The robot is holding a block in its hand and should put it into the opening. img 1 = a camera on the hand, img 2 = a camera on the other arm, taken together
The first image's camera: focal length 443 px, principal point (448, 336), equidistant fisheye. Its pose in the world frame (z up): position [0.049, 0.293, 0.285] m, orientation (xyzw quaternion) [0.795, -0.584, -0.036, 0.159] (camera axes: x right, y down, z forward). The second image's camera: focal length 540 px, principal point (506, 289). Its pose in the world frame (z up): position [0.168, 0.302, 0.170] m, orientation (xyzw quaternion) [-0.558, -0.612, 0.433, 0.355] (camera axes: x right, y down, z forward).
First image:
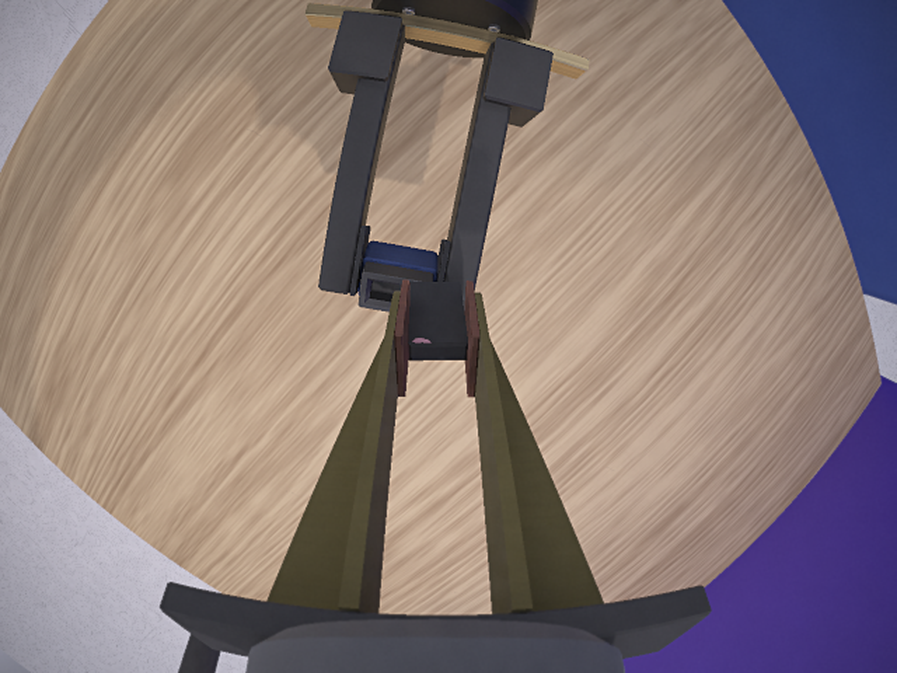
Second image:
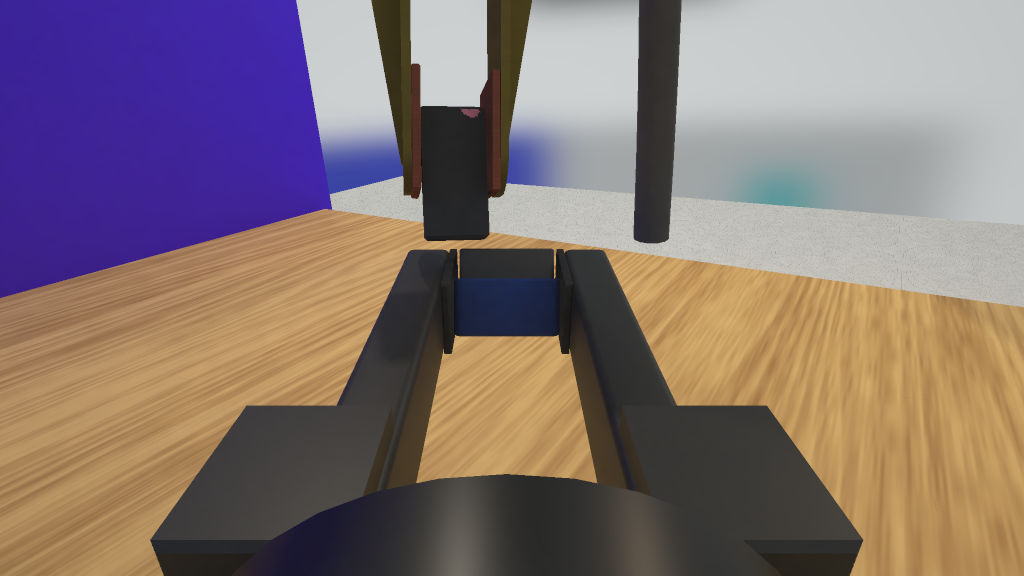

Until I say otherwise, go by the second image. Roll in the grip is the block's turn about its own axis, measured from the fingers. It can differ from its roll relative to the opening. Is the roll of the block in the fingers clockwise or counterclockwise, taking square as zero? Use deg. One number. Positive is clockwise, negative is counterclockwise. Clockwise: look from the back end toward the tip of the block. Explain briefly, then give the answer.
Across its tip, its midline runs from (428, 240) to (484, 238)
Square in the fingers, that would run from (428, 240) to (484, 238)
So it's rolled about 0°
=> 0
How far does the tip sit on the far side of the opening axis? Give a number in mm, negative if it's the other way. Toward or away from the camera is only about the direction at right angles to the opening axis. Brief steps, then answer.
The second image: tip at (456, 239), opening at (506, 250)
The first image: tip at (435, 288), opening at (394, 296)
Let g be the gap along the axis, d the offset away from the second image's camera, and s the offset to the right in the second image
s ≈ -14.5 mm
In the second image it looks 3.0 mm out along the axis: 1.0 g - 0.06 d = 3.0
In the first image it looks -5.2 mm out along the axis: 0.54 g + 0.84 d + 0.04 s = -5.2
Solving: g = 2.6 mm, d = -7.2 mm
=> -7.2
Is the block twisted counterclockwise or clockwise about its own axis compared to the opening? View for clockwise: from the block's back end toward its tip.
Counterclockwise
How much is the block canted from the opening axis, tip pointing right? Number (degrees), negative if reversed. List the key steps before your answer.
Tip at (456, 239)
30 mm back along its center line: (452, 133)
If it were straight, that would be at (456, 133)
The difference has a component of 4.6 px left
At about 3.56 px/mm, that's 4.6 / 3.56 = 1.3 mm
Its back end leans asin(1.3 / 30) = 2° that way, so its tip points right
=> 2
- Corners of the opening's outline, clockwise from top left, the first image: (371, 282), (421, 291), (417, 309), (368, 300)
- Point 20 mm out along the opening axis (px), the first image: (389, 327)
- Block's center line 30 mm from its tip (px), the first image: (437, 339)
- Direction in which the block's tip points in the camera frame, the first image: [-0.05, -0.61, 0.79]
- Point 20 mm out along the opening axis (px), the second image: (506, 182)
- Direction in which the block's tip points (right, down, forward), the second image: [0.04, 1.00, 0.02]
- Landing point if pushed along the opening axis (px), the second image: (456, 248)
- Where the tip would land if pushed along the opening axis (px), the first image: (435, 285)
